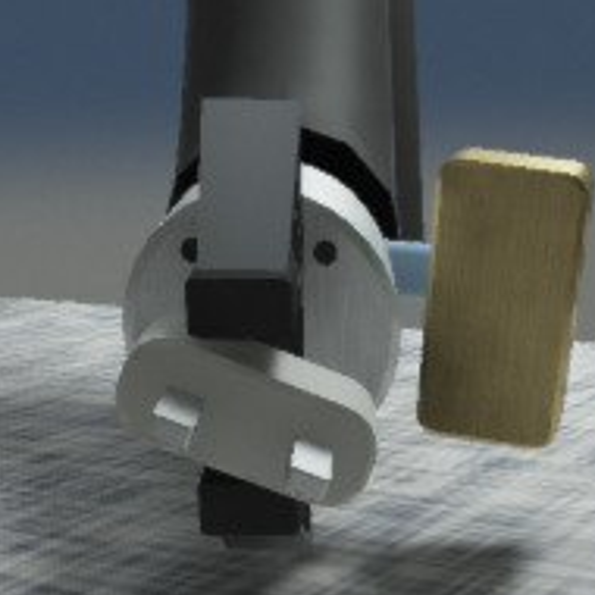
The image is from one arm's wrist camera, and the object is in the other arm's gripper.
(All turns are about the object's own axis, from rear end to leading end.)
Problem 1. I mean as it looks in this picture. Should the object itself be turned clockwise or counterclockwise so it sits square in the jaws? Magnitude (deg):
counterclockwise, 21°
